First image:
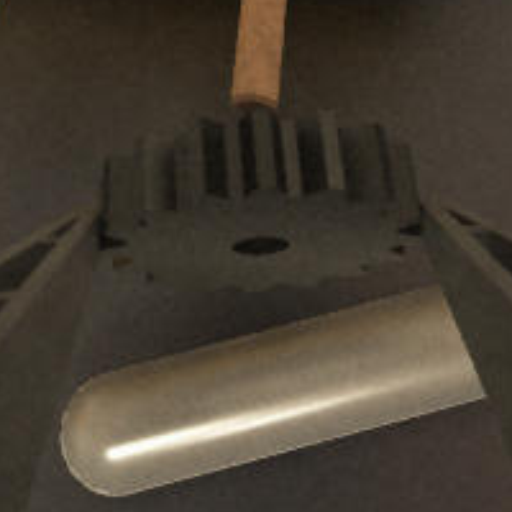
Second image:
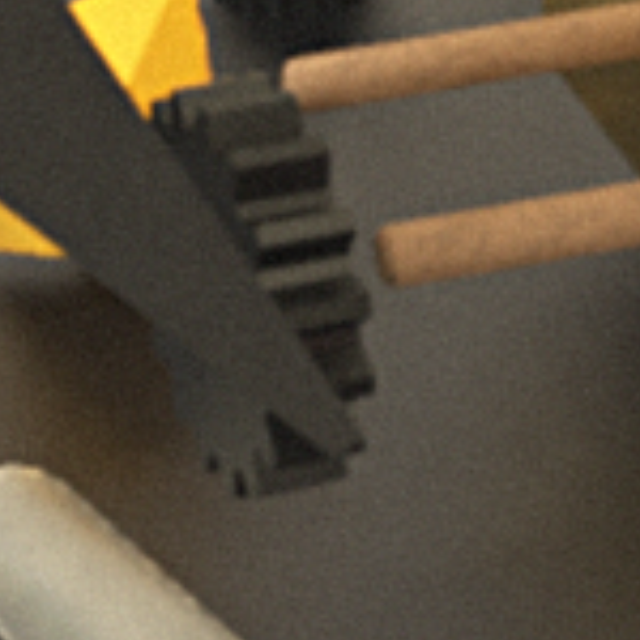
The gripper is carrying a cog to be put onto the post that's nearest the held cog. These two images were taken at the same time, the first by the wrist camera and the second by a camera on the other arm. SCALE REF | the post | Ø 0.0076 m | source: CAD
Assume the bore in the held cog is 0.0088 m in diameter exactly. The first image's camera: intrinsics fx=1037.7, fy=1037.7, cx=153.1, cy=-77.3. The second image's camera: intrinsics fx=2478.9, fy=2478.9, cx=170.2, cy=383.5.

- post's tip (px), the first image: [253, 107]
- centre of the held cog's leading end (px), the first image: [254, 175]
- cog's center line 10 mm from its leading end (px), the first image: [259, 237]
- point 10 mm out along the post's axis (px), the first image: [248, 167]
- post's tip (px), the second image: [380, 259]
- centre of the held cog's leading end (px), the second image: [291, 279]
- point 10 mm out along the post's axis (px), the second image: [298, 273]
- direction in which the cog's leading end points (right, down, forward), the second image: [0.94, -0.19, 0.28]
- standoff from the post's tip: 11.2 mm
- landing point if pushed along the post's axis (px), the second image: [382, 263]
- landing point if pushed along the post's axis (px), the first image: [260, 108]
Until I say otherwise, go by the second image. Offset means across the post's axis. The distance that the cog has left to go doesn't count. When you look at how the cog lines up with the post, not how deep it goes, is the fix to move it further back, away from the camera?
Yes
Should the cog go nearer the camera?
No
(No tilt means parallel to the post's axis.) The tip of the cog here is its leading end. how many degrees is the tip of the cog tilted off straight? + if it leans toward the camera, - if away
-11°
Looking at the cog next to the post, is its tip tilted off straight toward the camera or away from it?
Its tip is tilted off away from the camera.
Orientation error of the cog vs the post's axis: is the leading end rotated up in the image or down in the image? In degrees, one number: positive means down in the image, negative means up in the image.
-1
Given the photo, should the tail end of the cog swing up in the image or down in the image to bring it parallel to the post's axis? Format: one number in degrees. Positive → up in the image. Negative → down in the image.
1
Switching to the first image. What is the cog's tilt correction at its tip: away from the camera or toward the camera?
The tip needs 5° toward the camera.
